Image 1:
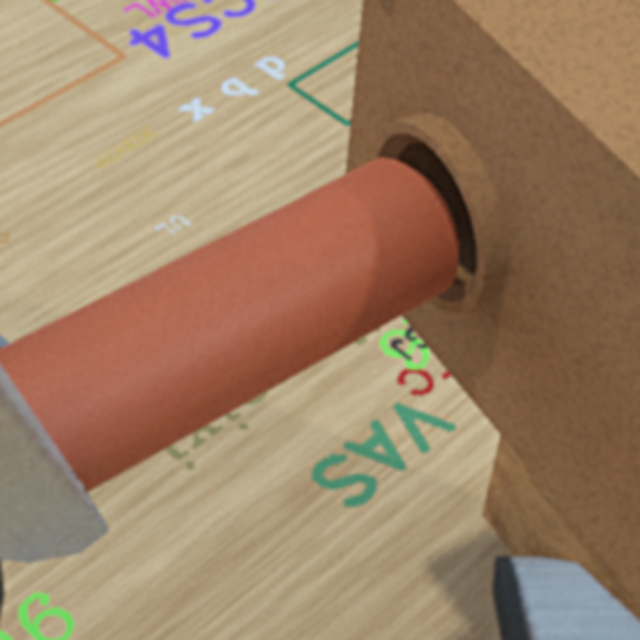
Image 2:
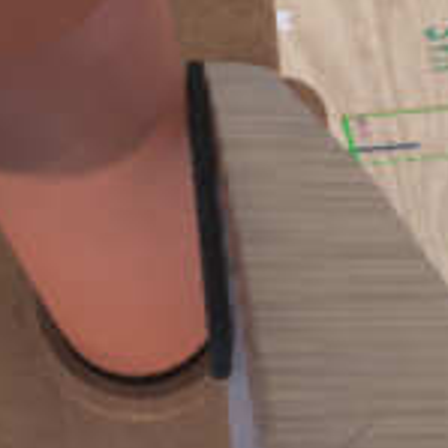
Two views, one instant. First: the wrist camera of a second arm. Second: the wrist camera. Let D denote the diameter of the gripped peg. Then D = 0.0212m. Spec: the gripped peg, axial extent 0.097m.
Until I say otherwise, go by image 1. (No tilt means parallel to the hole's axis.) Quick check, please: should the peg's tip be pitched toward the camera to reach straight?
Yes
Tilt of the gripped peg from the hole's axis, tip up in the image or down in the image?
up
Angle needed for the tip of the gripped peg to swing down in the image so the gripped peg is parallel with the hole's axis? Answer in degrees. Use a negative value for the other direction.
5.8
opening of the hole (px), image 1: (424, 218)
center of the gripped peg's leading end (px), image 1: (417, 221)
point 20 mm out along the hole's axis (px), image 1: (304, 265)
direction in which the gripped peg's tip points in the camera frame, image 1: [0.80, -0.42, 0.43]
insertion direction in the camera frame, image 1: [0.87, -0.34, 0.35]
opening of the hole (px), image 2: (137, 291)
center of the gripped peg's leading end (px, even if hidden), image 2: (138, 289)
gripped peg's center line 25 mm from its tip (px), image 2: (115, 230)
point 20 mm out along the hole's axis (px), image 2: (144, 245)
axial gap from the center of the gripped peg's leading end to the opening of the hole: 1 mm
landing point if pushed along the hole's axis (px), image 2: (137, 291)
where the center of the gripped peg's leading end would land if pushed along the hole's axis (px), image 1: (425, 218)
